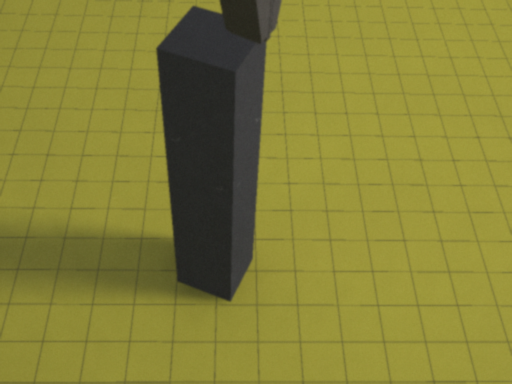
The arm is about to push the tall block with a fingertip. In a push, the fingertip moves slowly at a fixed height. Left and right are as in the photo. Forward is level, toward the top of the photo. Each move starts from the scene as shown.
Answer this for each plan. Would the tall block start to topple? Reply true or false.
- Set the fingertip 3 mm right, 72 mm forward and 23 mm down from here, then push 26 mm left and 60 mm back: true
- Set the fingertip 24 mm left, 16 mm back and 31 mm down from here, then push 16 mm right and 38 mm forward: true
